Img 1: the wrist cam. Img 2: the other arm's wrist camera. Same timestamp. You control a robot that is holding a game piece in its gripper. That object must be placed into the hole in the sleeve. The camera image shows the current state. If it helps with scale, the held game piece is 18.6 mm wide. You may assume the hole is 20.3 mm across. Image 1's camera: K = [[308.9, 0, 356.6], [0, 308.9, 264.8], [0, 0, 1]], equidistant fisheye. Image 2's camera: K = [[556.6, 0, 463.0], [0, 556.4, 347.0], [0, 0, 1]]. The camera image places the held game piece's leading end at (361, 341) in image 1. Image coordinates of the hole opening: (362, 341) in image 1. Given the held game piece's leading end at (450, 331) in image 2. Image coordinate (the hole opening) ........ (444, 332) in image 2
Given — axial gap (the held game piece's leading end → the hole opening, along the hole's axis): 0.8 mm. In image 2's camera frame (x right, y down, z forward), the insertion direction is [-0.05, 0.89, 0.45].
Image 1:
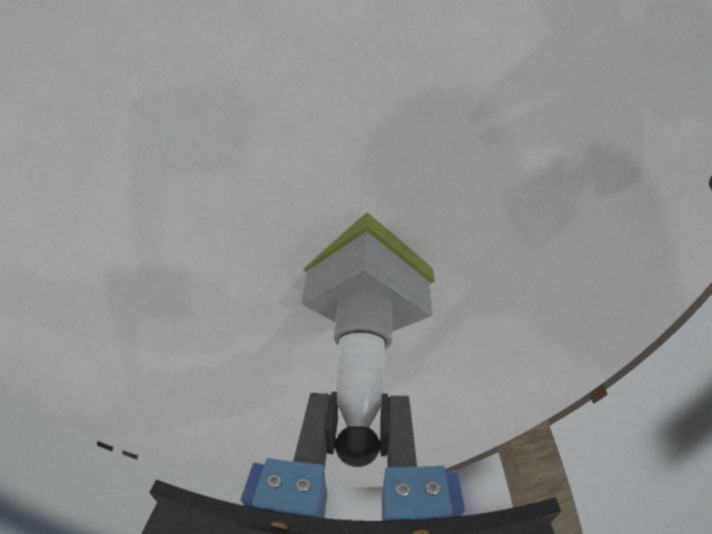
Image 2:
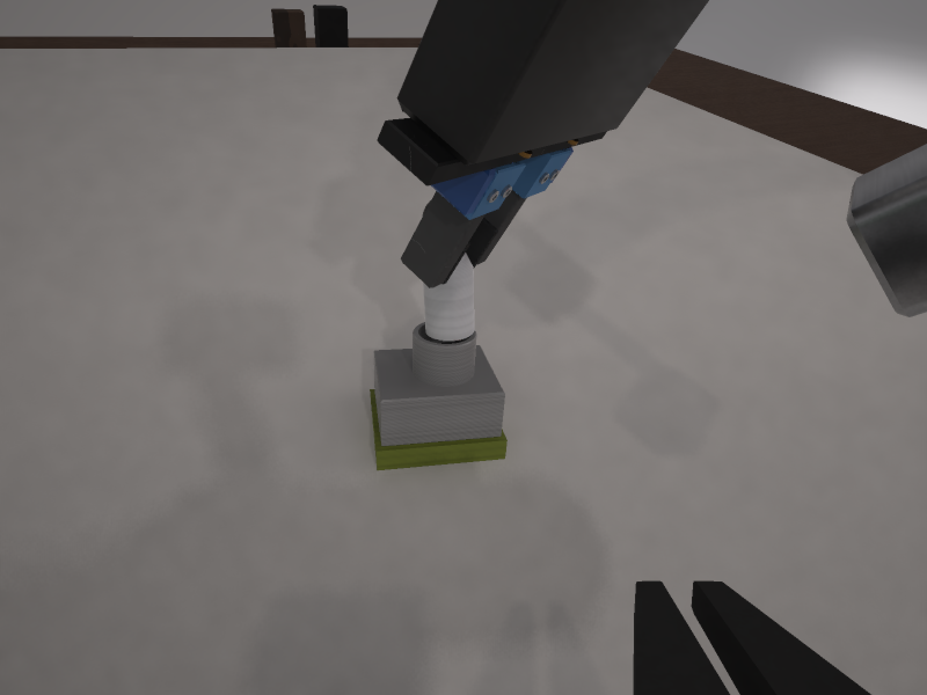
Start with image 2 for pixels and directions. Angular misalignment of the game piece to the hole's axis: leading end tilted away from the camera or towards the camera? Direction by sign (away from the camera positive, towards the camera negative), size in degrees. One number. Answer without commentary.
-1

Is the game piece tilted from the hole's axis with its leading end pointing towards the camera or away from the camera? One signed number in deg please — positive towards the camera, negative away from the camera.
1

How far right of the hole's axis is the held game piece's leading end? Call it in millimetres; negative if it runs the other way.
2.0

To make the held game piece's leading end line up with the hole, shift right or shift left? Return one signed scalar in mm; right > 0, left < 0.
-2.0

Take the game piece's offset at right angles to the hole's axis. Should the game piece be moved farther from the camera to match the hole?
Yes

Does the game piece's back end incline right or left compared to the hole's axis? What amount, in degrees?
4 degrees left

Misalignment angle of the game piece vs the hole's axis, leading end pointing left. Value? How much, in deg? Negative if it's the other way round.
-4
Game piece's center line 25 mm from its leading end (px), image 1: (359, 400)
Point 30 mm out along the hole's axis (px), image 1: (358, 411)
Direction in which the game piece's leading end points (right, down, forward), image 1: [0.04, -0.81, 0.59]
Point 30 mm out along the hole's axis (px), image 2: (447, 256)
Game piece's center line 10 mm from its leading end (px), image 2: (449, 306)
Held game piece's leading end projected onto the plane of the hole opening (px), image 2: (450, 333)
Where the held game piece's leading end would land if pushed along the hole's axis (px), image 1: (362, 339)

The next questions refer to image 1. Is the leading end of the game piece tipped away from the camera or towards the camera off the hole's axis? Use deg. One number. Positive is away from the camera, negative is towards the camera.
-4

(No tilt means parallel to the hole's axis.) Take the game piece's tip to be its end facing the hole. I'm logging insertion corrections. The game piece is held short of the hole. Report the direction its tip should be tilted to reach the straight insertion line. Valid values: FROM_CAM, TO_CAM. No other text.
FROM_CAM
